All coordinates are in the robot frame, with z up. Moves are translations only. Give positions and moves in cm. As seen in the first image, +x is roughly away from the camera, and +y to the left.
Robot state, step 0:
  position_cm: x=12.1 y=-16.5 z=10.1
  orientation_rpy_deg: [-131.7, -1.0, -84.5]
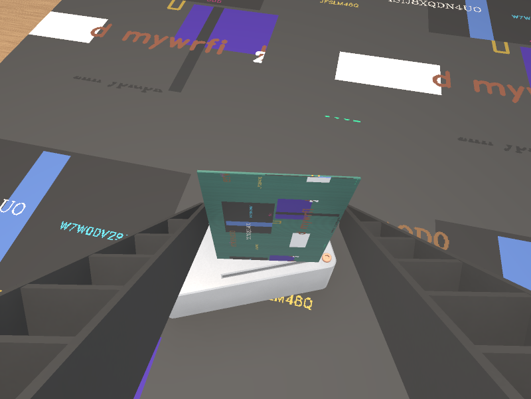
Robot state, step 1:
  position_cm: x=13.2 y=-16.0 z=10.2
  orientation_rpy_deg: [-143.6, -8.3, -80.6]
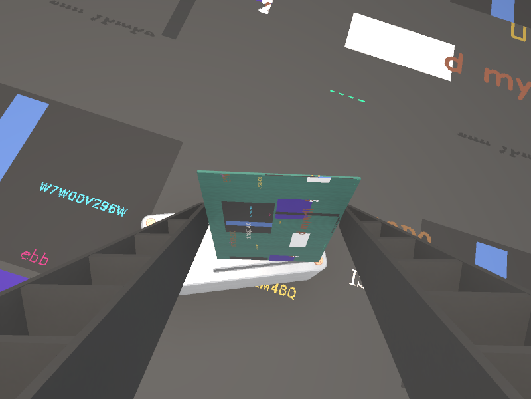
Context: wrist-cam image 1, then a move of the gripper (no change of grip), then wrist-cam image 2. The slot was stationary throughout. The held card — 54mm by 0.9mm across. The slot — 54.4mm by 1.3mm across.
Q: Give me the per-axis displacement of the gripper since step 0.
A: x=1.1 y=0.5 z=0.1
